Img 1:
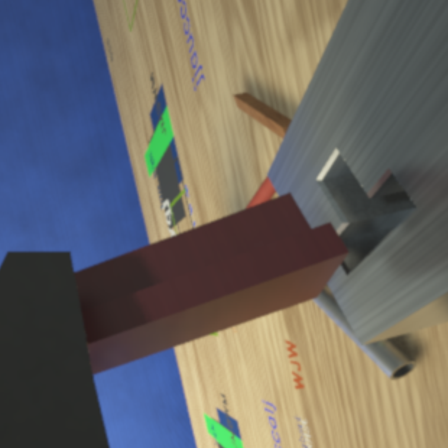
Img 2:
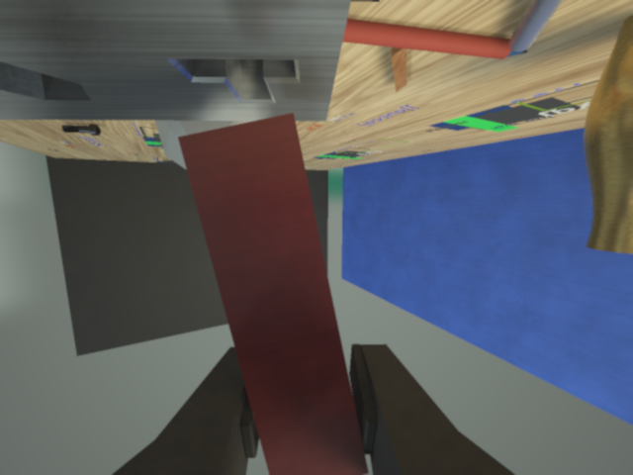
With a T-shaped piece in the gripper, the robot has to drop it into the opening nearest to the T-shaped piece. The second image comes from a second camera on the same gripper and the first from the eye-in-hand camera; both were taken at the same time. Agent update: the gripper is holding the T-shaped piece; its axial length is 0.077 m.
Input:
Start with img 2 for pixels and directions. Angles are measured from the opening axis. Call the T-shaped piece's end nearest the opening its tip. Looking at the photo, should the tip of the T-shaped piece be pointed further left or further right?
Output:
It should be pointed further right.
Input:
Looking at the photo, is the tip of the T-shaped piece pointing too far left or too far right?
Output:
It's pointing too far left.
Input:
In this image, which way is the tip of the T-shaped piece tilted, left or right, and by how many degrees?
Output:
Left, 11.2 degrees
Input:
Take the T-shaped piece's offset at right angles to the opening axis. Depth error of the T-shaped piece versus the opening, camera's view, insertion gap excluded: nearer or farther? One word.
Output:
nearer
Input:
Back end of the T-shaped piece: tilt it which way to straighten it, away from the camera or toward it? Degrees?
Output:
Away from the camera, 3.6°
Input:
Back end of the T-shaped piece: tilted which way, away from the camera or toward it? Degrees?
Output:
Toward the camera, 3.6°
